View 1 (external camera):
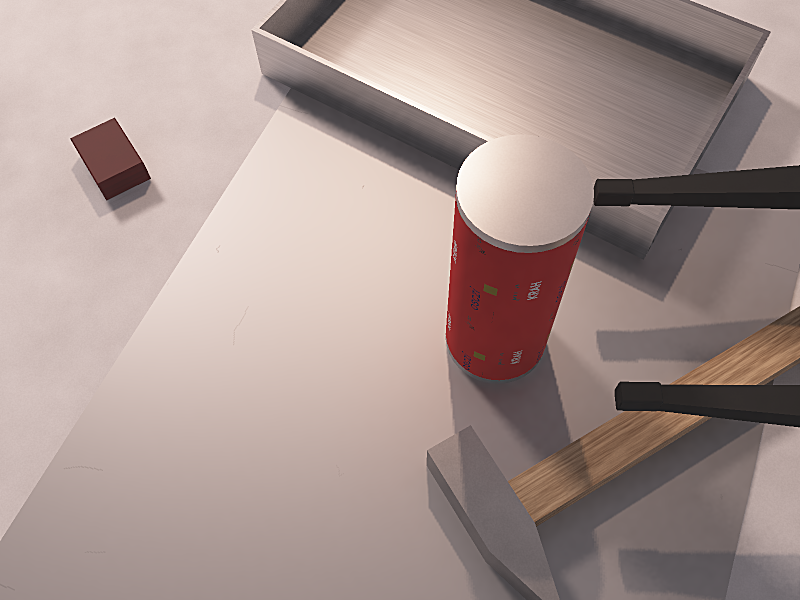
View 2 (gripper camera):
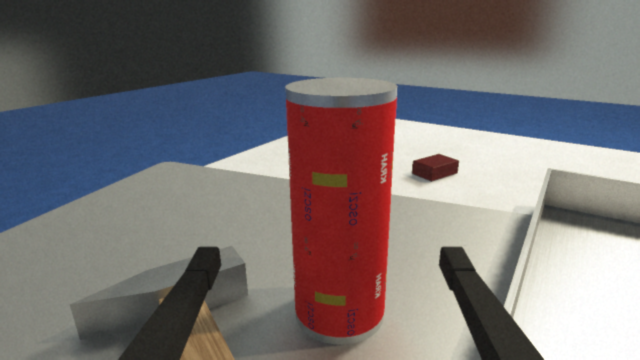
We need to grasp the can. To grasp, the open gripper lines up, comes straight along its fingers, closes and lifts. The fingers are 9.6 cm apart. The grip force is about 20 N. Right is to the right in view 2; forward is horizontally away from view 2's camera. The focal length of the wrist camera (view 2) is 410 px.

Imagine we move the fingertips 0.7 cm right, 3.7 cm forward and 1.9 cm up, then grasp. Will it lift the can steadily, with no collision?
Yes
